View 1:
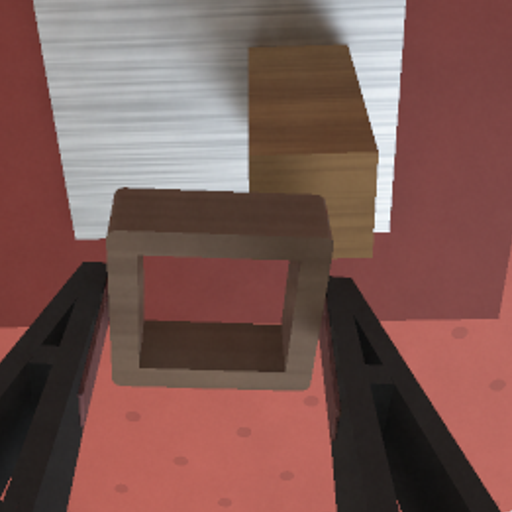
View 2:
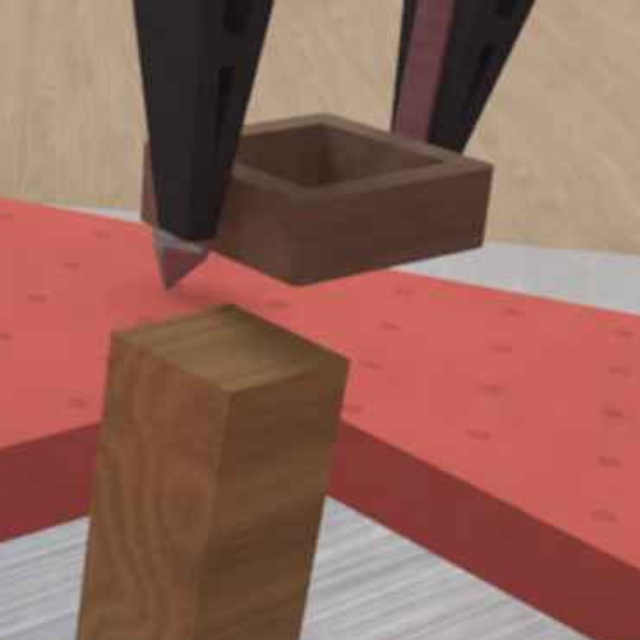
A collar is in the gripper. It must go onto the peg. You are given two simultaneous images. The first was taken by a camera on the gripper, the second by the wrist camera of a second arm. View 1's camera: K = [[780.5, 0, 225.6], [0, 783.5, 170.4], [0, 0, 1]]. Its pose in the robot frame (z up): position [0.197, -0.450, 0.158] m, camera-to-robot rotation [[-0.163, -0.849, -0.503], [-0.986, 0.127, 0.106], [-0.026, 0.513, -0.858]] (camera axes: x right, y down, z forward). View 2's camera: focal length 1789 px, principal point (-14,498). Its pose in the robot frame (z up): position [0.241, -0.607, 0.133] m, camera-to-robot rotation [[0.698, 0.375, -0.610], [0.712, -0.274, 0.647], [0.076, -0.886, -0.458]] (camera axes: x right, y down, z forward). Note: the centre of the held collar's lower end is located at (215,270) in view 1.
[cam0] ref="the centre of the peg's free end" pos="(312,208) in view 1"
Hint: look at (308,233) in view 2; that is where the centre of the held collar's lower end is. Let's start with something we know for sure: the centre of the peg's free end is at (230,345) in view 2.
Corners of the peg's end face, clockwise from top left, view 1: (247,155), (378,152), (372,257), (251,260)
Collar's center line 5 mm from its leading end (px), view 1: (215,293)
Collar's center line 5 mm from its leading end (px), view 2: (312,192)
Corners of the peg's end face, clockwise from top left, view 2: (111,330), (231,302), (351,359), (229,392)
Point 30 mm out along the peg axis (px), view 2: (269,87)
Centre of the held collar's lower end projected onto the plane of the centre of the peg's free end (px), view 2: (295,311)
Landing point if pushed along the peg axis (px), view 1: (218,231)
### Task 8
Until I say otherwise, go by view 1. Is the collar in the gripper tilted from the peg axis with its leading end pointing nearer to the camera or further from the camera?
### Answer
Nearer
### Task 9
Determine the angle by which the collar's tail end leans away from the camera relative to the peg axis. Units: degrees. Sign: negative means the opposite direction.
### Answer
4
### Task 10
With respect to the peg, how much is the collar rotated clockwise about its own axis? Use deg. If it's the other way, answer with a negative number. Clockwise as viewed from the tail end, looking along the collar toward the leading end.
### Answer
6
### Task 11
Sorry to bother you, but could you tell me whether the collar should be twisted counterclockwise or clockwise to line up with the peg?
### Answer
Counterclockwise
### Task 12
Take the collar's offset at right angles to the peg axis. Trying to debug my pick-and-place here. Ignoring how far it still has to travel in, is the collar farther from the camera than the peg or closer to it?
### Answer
Farther
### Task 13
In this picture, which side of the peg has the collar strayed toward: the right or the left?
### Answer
It has strayed toward the left.
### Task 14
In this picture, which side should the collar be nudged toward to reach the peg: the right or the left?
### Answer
It should be nudged toward the right.
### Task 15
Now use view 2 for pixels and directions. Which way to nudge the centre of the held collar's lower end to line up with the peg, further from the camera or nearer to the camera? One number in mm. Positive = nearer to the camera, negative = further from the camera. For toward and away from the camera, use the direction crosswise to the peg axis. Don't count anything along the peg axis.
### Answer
13.8
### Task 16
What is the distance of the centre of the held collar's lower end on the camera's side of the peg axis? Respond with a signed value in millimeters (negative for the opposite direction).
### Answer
-13.8
